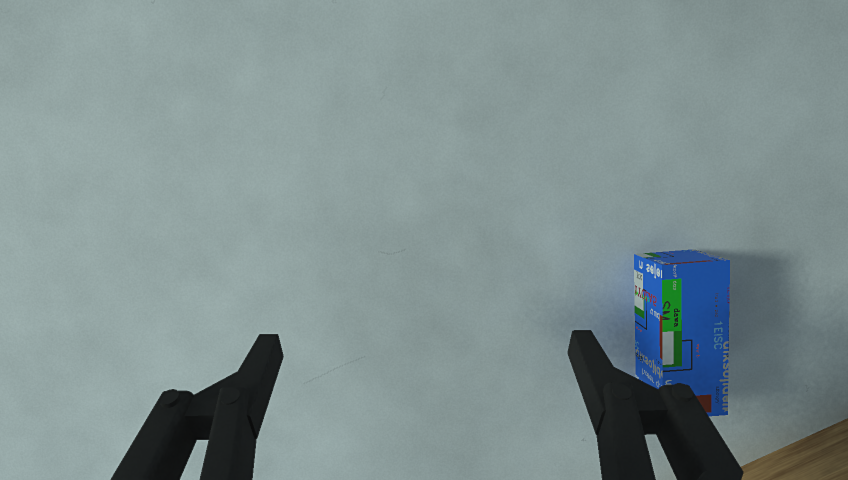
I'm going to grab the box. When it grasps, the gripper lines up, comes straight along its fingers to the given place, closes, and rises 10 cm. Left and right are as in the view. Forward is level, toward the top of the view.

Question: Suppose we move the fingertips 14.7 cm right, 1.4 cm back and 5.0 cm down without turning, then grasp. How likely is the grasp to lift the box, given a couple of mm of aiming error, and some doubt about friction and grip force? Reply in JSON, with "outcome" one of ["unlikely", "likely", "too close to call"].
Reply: {"outcome": "unlikely"}

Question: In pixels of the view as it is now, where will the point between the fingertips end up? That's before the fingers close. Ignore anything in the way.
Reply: (786, 333)

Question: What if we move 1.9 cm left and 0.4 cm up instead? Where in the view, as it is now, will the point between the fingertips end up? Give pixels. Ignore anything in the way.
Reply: (358, 349)

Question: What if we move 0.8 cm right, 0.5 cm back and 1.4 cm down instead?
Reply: (448, 343)

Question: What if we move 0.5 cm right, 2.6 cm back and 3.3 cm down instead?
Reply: (437, 379)
